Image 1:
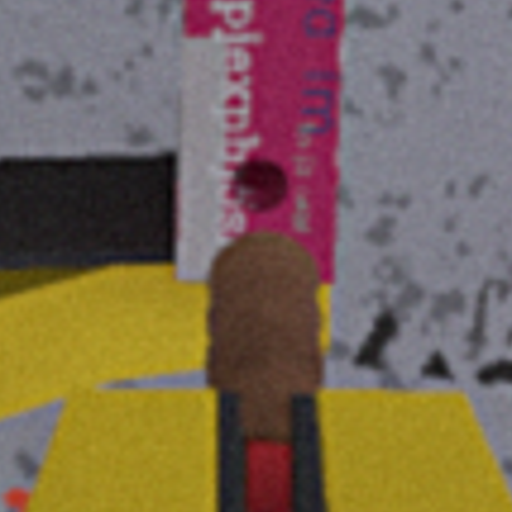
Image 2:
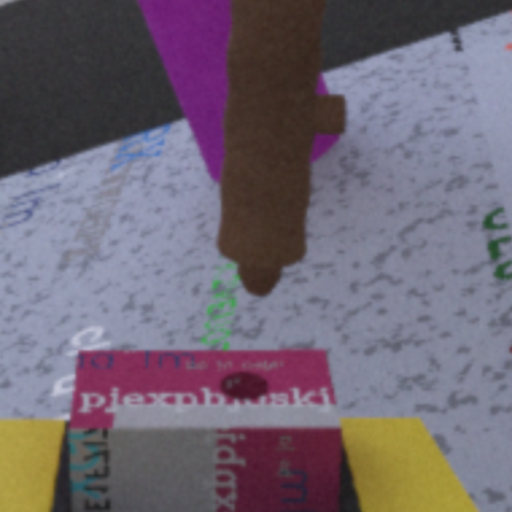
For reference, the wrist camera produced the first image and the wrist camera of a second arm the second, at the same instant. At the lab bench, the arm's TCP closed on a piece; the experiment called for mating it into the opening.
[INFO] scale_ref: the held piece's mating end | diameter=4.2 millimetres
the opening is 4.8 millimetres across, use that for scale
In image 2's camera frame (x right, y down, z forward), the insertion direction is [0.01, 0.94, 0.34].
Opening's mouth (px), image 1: [259, 185]
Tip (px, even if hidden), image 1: [262, 254]
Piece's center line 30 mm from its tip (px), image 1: [266, 467]
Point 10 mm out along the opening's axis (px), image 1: [262, 235]
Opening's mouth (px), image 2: [244, 386]
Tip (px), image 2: [258, 289]
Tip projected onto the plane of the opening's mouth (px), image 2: [256, 385]
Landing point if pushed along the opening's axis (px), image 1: [259, 199]

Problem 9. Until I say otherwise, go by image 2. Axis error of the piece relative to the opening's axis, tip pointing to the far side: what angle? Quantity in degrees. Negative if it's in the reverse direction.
1

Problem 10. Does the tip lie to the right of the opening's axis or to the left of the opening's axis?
Right

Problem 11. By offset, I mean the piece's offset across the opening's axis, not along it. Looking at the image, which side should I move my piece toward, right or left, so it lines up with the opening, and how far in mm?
Left, 1.2 mm

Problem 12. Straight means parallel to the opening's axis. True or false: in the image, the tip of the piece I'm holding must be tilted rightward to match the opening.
True

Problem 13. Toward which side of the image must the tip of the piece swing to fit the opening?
Right

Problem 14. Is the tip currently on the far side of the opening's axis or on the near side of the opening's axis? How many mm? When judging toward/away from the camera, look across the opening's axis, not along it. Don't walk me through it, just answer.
Far side, 0.1 mm
